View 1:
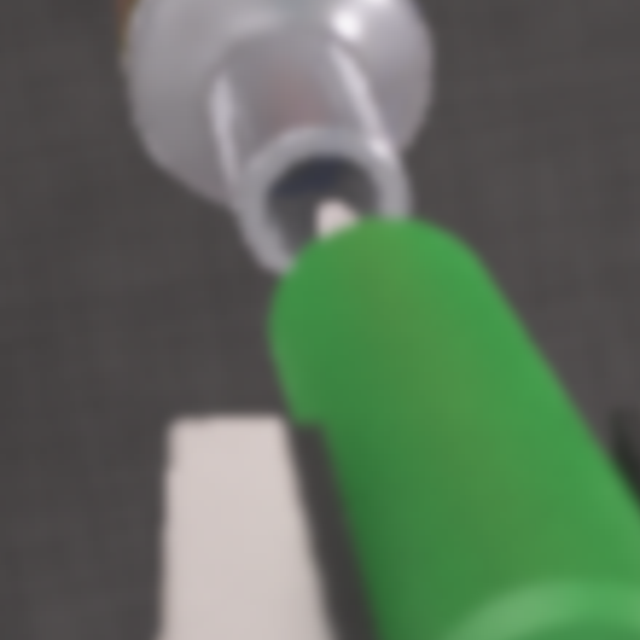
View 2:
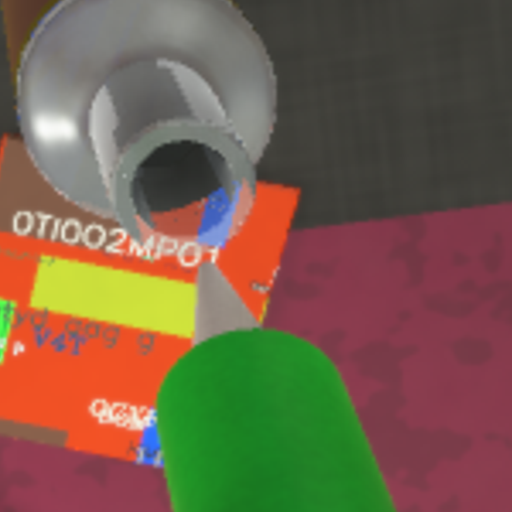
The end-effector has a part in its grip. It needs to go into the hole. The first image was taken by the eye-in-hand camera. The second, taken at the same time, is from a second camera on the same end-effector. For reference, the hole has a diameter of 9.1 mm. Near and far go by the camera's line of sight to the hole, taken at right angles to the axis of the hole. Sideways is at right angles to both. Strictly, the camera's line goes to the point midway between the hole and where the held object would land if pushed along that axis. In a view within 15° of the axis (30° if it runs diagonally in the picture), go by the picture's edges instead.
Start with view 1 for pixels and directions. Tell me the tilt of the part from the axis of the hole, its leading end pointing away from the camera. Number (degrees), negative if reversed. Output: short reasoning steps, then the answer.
If it were straight, the part would be seen about 27° from end-on
It's seen about 21° from end-on
Its tail end leans 27 - 21 = 6° nearer to the camera, so its leading end points further from the camera
Answer: 6
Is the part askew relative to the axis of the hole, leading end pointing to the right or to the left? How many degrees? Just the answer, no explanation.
left, 2°
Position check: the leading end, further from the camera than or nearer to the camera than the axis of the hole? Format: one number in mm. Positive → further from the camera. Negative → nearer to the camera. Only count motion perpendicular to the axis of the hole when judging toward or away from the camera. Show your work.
View 1: leading end at (331, 213), hole at (323, 208)
View 2: leading end at (207, 269), hole at (183, 189)
Let g be the gap along the axis, d the offset away from view 1's camera, and s the offset to the right in view 1
s ≈ 0.4 mm
In view 1 it looks 0.5 mm out along the axis: 0.45 g + 0.89 d = 0.5
In view 2 it looks 6.8 mm out along the axis: 0.36 g - 0.93 d - 0.07 s = 6.8
Solving: g = 8.9 mm, d = -3.9 mm
Answer: -3.9
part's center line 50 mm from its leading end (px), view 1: (509, 594)
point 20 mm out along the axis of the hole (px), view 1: (369, 346)
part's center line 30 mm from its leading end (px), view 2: (277, 498)
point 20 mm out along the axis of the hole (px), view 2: (220, 278)
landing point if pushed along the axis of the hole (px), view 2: (191, 231)
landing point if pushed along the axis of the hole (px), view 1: (313, 160)
